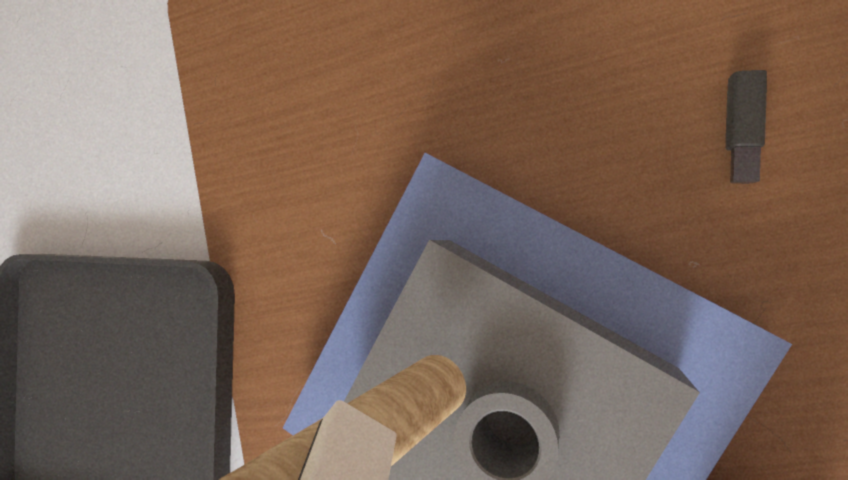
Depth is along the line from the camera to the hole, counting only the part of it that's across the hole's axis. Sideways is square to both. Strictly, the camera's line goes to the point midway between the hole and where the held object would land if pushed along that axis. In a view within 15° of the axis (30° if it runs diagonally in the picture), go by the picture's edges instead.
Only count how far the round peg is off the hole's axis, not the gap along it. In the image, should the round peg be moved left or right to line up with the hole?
Right

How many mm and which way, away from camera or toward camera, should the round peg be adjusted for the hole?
5.7 mm away from the camera.

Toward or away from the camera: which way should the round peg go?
Away from the camera

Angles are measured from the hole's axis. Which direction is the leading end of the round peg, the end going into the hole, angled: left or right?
right

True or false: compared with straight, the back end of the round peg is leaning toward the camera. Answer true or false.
false

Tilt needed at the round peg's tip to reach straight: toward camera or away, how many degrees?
Away, 11°

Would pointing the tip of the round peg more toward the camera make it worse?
Yes
